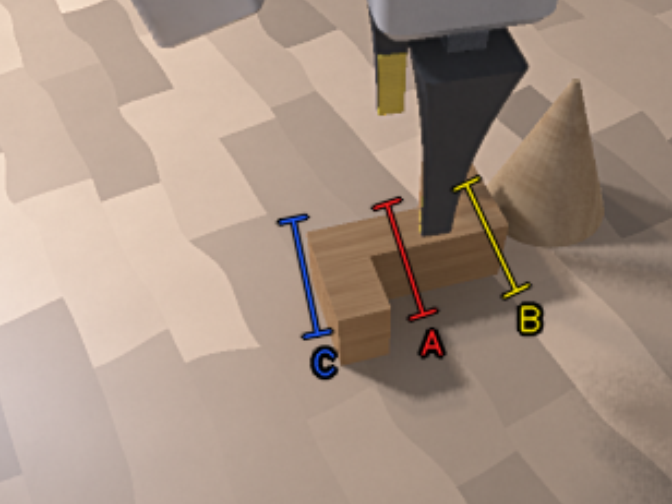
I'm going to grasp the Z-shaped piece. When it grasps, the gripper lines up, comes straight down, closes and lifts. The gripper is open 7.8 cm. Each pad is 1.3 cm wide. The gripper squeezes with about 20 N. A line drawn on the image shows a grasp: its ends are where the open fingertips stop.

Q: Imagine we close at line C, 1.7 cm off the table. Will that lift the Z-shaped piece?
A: No.
